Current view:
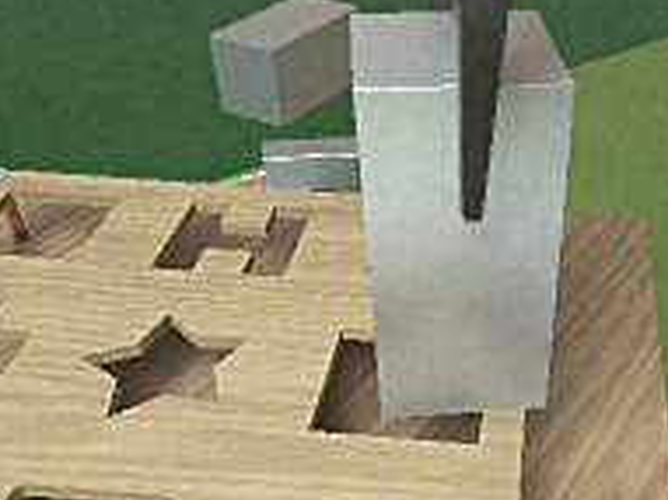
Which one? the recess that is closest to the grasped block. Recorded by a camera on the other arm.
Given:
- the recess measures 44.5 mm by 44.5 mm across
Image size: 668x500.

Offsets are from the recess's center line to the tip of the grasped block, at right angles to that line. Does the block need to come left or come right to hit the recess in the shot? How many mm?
Left, 14.1 mm
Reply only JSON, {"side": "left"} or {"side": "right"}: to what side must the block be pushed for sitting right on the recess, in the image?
{"side": "left"}
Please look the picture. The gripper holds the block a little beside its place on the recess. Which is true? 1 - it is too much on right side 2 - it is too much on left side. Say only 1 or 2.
1
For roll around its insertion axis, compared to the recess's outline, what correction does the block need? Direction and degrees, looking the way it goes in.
Clockwise 12°
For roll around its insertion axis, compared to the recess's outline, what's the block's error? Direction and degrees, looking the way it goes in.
Counterclockwise 12°
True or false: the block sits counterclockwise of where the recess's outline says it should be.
True.
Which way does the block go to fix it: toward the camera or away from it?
Toward the camera, 6.9 mm.
